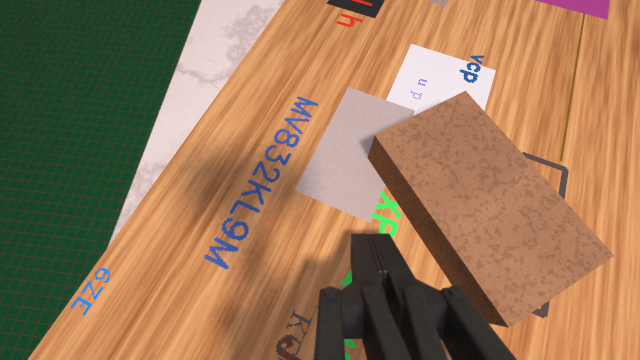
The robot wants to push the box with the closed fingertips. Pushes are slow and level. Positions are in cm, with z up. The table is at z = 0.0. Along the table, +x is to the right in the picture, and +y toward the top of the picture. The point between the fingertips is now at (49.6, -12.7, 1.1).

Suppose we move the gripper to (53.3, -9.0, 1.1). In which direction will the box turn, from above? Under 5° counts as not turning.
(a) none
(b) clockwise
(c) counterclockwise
b
